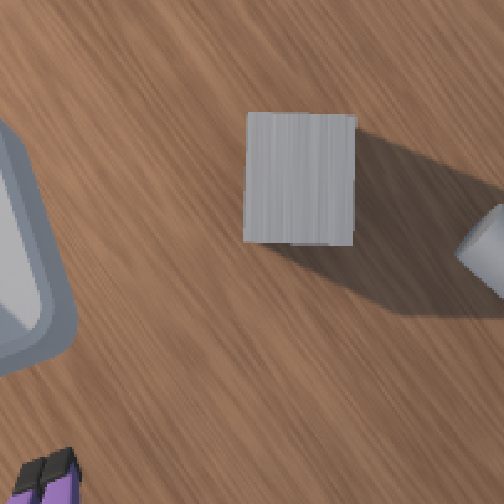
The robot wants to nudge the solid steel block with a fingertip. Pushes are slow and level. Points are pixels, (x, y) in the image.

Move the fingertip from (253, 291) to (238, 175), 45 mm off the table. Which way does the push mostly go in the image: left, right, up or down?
up

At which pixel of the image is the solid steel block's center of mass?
(296, 178)

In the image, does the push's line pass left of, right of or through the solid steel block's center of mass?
Left of it

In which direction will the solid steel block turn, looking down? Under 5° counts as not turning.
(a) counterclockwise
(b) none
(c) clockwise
c
